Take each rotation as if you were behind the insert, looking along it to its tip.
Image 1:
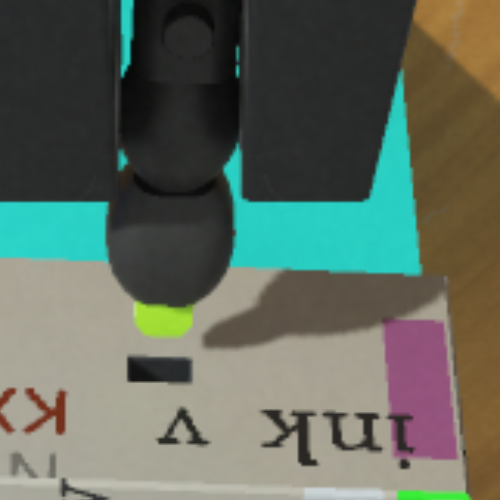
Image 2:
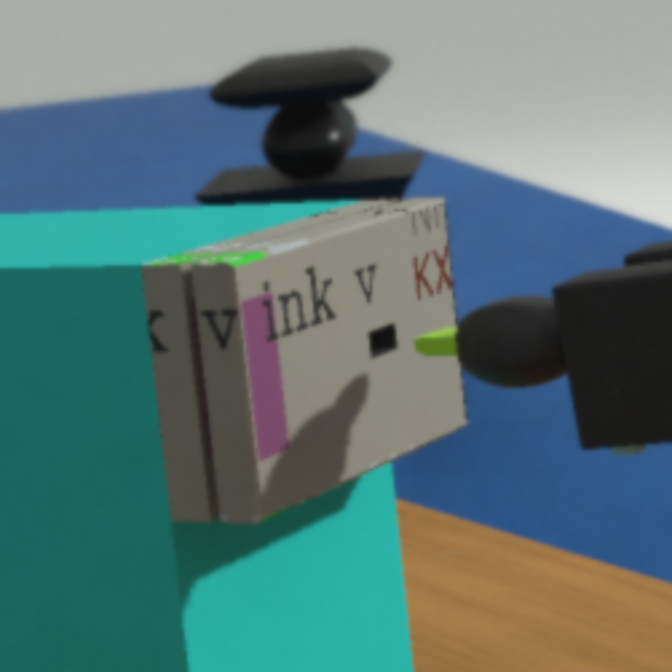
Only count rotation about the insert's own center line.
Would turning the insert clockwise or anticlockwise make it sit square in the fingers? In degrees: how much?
0 deg
